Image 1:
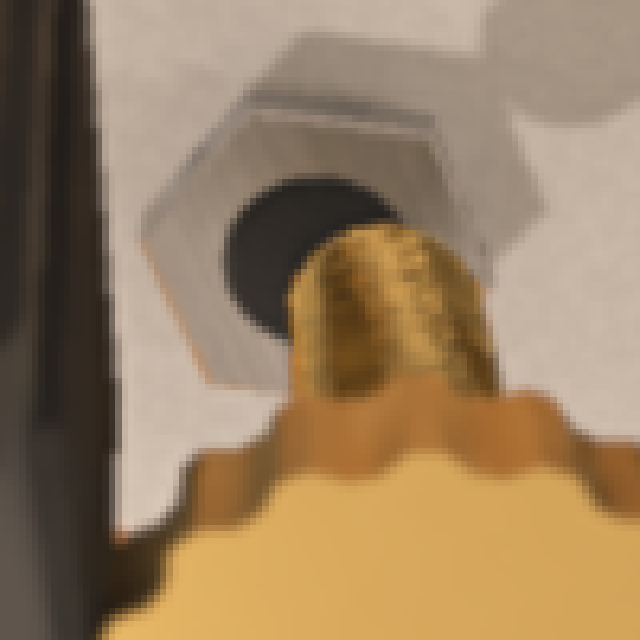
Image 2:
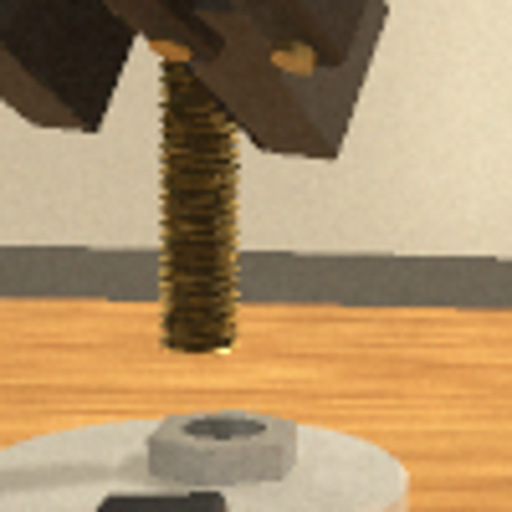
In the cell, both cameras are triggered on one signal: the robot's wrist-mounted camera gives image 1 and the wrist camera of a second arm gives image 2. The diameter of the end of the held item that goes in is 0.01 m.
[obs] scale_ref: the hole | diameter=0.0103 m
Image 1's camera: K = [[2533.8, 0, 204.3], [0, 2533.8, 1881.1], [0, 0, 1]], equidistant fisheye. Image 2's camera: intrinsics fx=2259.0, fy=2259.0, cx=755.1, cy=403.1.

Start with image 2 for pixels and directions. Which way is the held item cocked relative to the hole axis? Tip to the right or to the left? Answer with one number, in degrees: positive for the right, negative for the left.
-1

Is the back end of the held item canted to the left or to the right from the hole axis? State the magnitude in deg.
right, 1°

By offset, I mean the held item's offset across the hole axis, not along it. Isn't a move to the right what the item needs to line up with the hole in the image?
Yes

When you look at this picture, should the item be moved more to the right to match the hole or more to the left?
right

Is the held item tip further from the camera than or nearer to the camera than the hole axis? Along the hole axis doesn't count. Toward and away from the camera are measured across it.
further

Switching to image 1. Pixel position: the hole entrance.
[317, 262]

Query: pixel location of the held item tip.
[387, 312]

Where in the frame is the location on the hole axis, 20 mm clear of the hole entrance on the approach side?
[327, 379]

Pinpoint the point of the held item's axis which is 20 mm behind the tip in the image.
[401, 447]

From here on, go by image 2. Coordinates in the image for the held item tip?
[199, 347]

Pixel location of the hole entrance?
[223, 428]

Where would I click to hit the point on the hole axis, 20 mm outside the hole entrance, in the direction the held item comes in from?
[222, 271]

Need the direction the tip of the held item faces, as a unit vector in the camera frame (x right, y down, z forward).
[-0.06, 0.96, 0.26]

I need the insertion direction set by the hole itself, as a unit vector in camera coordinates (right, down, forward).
[-0.05, 0.97, 0.25]

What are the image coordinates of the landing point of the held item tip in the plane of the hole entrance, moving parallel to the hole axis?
[200, 425]

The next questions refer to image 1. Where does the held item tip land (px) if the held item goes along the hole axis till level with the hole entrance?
[378, 257]
